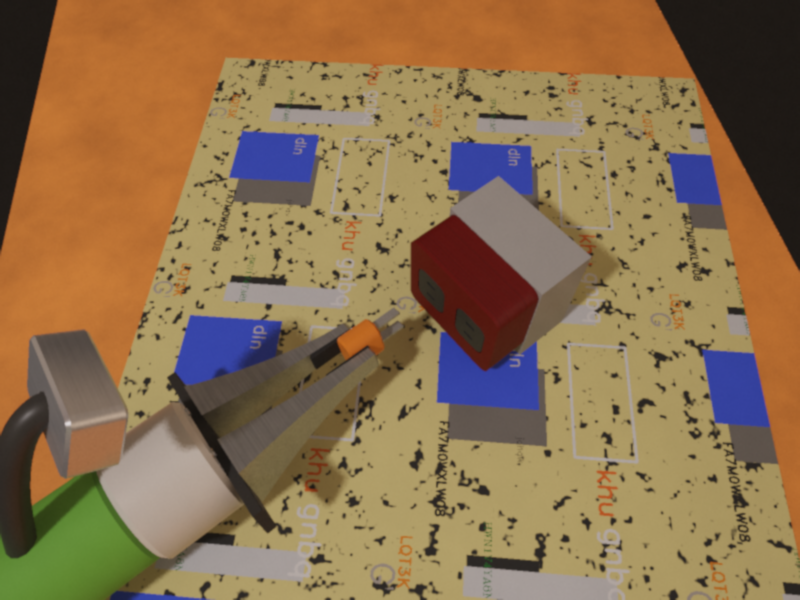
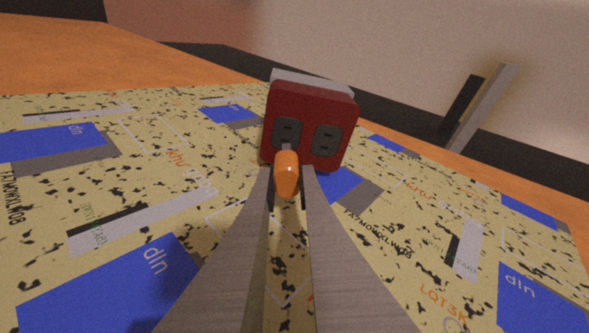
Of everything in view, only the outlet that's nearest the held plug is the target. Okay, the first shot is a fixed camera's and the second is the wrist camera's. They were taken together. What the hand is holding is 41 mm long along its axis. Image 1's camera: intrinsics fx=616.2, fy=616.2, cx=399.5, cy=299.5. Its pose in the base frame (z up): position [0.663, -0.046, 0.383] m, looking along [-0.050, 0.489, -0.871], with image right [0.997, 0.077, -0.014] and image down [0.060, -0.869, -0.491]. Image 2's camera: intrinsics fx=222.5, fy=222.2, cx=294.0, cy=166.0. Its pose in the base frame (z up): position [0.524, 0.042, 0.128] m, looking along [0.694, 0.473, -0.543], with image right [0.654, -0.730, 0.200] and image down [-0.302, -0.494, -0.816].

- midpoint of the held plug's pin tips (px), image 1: x=399, y=317
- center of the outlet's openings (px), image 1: x=430, y=291
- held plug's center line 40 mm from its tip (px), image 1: x=347, y=353
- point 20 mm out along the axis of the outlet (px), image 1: x=406, y=308
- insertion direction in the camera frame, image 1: [0.78, -0.55, 0.30]
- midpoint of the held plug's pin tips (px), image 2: x=287, y=151
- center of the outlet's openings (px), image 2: x=286, y=134
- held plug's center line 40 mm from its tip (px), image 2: x=286, y=183
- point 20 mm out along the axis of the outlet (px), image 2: x=286, y=145
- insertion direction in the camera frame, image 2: [-0.02, -0.56, 0.83]
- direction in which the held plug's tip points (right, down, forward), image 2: [-0.02, -0.56, 0.83]
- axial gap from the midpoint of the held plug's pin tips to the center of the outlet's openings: 27 mm
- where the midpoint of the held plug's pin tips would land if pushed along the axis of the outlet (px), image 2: x=287, y=135
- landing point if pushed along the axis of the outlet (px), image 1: x=432, y=293
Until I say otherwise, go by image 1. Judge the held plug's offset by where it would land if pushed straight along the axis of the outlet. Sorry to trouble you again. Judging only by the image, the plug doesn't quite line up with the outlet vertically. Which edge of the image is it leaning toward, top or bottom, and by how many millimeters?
Bottom, 1 mm
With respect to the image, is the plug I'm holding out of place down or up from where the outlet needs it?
down
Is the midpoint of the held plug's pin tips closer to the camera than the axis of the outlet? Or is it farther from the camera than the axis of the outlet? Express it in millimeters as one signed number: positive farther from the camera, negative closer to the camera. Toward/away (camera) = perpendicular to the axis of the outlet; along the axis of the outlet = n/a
1
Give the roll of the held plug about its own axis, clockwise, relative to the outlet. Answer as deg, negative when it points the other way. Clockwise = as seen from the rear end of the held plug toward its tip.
-16
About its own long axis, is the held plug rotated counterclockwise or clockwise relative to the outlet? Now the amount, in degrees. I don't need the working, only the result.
counterclockwise, 16 degrees
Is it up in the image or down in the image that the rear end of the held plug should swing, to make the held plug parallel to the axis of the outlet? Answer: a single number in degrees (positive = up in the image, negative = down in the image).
0
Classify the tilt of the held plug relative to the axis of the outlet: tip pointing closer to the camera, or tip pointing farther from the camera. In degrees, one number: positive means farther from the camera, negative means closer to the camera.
0
